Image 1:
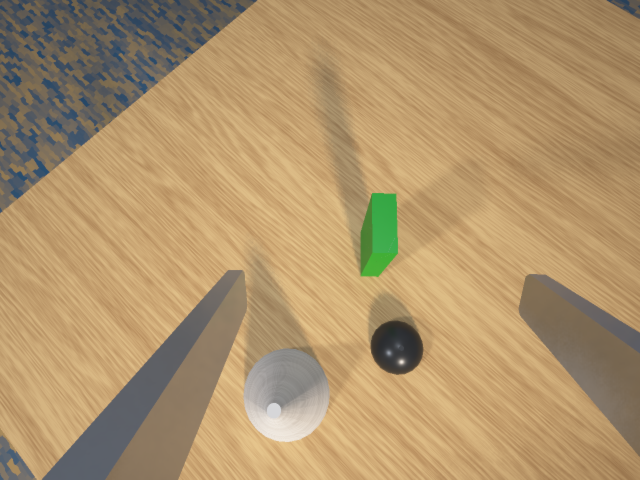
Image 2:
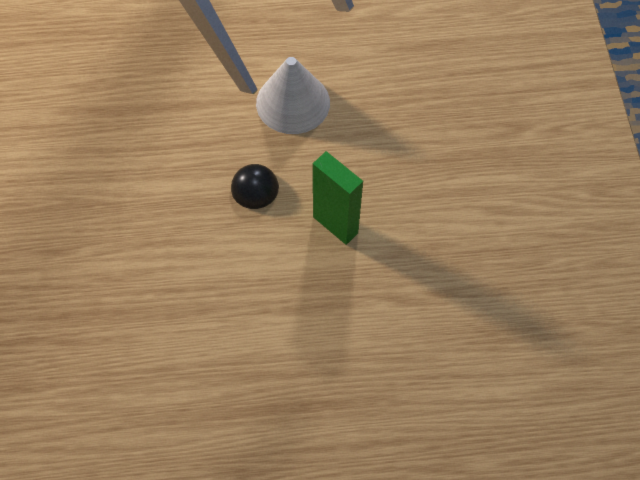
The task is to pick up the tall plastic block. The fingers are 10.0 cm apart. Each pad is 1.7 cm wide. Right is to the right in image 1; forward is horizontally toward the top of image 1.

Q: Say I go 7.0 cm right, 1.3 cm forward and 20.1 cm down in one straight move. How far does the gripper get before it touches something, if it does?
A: About 20.1 cm
